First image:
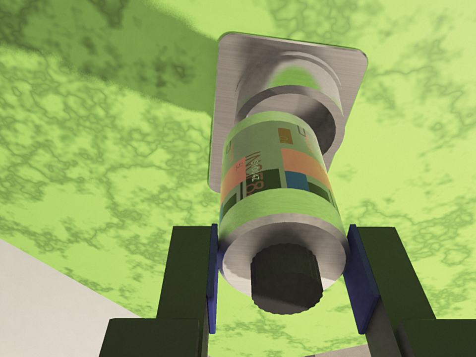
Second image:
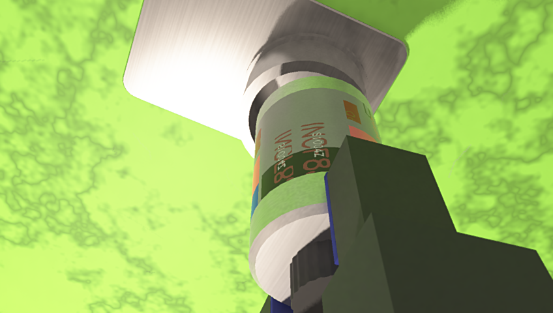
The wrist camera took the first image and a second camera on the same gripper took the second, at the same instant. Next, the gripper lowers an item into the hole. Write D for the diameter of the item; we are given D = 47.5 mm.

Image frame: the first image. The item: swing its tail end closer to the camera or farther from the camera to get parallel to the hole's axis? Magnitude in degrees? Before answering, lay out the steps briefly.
If it were straight, the item would be seen about 40° from end-on
It's seen about 35° from end-on
Its tail end leans 40 - 35 = 5° closer to the camera, so its leading end points farther from the camera
So: Farther, 5°
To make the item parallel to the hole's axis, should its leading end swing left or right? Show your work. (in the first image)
Leading end at (270, 151)
50 mm back along its center line: (278, 221)
If it were straight, that would be at (267, 229)
The difference has a component of 10.9 px right
At about 2.48 px/mm, that's 10.9 / 2.48 = 4.4 mm
Its tail end leans asin(4.4 / 50) = 5° that way, so its leading end points left
So: Right
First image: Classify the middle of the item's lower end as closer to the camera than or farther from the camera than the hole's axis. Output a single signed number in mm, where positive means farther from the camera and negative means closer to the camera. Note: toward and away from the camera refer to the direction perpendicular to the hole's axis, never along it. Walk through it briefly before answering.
The first image: leading end at (270, 151), hole at (288, 133)
The second image: leading end at (314, 125), hole at (303, 124)
Let g be the gap along the axis, d the offset away from the first image's camera, and s the offset to the right in the first image
s ≈ -9.4 mm
In the first image it looks 8.4 mm out along the axis: 0.61 g + 0.79 d + 0.03 s = 8.4
In the second image it looks 4.6 mm across the axis (right is positive): -0.98 d - 0.21 s = 4.6
Solving: g = 17.7 mm, d = -2.7 mm
So: -2.7
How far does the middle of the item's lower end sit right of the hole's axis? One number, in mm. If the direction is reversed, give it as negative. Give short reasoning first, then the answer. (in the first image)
Leading end at (270, 151), hole at (288, 133)
Gap along the axis ≈ 17.7 mm
Pushed straight in, it lands at (270, 129)
Its miss has a component of 17.6 px left
Scale that way ≈ 1.87 px/mm
Offset = 17.6 / 1.87 = 9.4 mm
So: -9.4
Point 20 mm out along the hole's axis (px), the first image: (288, 158)
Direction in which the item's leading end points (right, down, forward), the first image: [0.00, -0.61, 0.79]
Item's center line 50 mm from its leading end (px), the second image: (324, 212)
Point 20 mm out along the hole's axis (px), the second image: (302, 146)
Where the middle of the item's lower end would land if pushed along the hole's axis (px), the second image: (314, 107)
